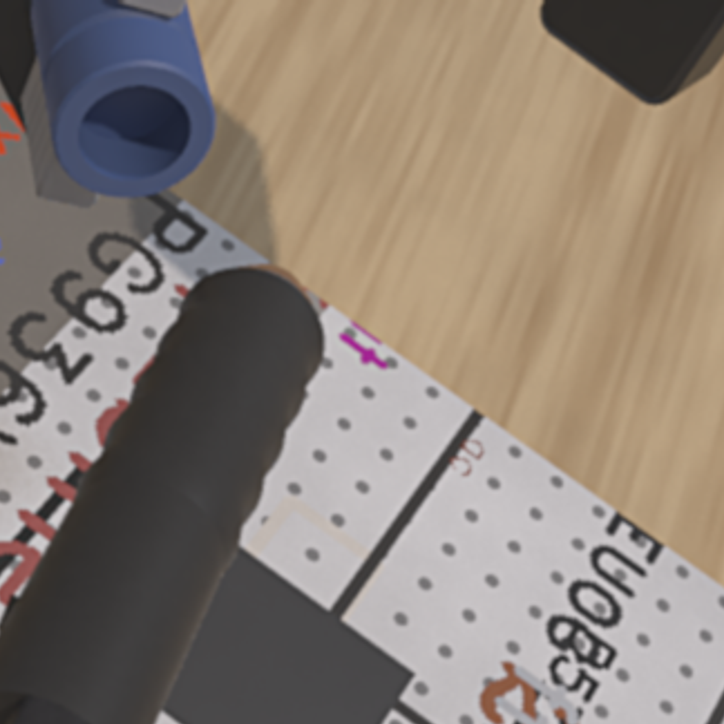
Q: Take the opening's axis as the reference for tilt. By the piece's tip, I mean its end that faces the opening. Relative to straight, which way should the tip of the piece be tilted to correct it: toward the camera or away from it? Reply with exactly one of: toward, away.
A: toward

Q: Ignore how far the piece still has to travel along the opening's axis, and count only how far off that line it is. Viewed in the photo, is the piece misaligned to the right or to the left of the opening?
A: Right

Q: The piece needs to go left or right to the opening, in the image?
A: Left

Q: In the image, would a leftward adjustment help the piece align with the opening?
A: Yes

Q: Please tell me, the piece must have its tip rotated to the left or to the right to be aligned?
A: To the left.

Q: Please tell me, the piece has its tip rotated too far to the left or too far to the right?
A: Too far to the right.
